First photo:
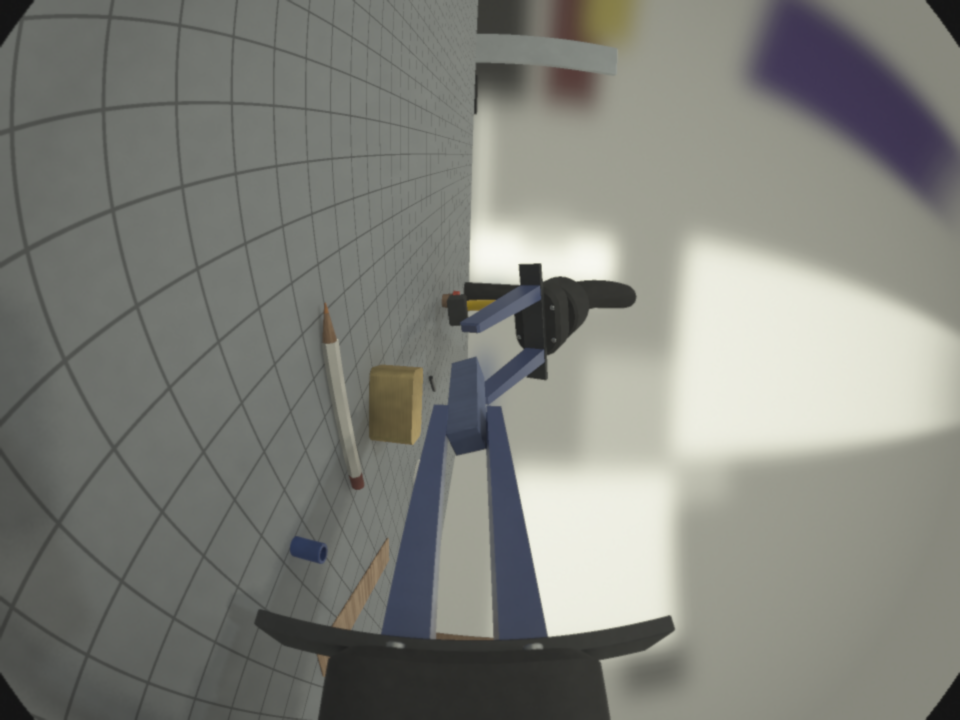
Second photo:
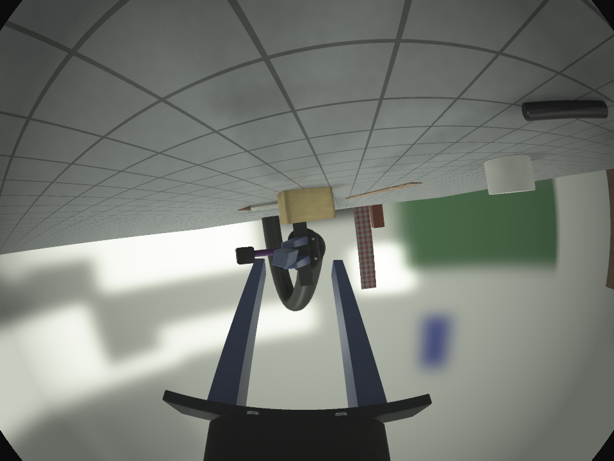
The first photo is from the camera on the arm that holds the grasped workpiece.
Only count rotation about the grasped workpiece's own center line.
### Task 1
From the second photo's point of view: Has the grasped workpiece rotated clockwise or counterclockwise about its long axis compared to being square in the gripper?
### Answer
clockwise
